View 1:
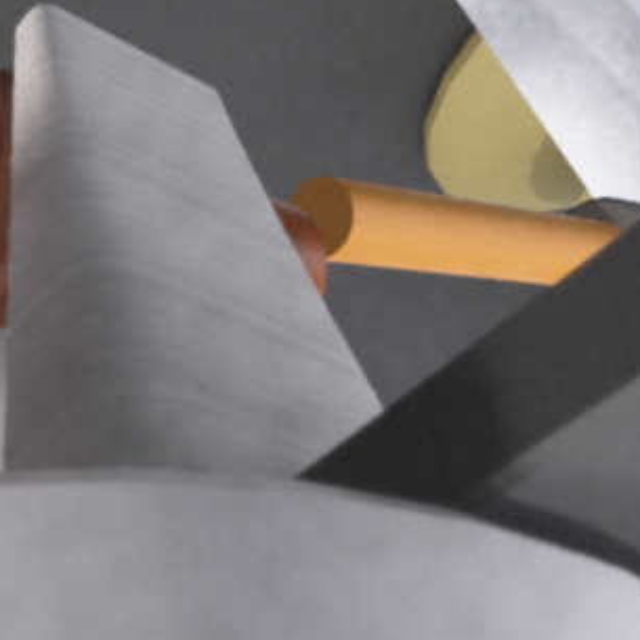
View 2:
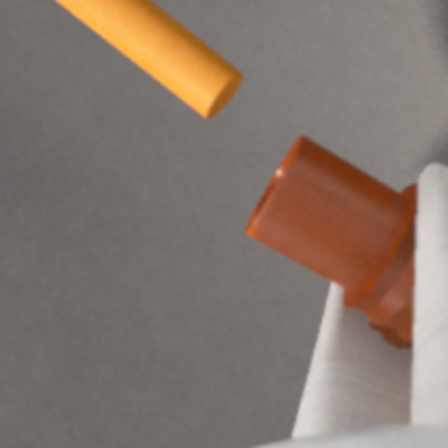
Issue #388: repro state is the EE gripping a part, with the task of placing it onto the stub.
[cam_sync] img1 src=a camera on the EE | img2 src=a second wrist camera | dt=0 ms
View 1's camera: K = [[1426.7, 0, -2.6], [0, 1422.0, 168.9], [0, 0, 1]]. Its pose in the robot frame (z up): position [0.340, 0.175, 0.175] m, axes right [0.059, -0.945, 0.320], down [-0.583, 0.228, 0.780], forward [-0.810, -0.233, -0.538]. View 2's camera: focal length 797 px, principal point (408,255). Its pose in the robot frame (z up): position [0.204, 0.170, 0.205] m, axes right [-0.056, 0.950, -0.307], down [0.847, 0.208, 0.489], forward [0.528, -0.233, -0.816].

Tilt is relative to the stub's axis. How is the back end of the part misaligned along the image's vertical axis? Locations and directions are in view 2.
Tilted up

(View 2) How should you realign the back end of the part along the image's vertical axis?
Tilt it down

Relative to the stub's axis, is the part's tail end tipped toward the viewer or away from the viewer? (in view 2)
Away

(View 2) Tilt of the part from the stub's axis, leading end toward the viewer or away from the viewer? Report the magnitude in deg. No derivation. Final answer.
Toward, 11°

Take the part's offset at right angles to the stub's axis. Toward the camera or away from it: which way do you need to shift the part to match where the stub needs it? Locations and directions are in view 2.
Away

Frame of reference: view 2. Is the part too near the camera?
Yes

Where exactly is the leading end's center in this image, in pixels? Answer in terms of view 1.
(265,287)

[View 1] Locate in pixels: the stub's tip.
(319,217)

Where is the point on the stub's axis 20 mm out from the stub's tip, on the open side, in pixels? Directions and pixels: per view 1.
(153,195)

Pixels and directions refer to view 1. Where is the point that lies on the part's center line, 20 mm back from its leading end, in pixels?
(55,219)

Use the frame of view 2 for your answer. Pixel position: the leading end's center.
(272,183)

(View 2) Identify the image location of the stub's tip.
(225,96)

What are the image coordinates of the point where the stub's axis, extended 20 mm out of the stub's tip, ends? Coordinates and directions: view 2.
(351,196)

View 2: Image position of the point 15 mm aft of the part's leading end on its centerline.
(380,245)

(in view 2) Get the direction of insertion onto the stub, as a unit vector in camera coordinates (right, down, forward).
[-0.78, -0.62, -0.07]

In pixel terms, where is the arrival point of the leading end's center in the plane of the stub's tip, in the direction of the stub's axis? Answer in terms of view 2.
(190,118)

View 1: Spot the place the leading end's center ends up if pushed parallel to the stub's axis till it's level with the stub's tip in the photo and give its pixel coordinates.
(362,295)
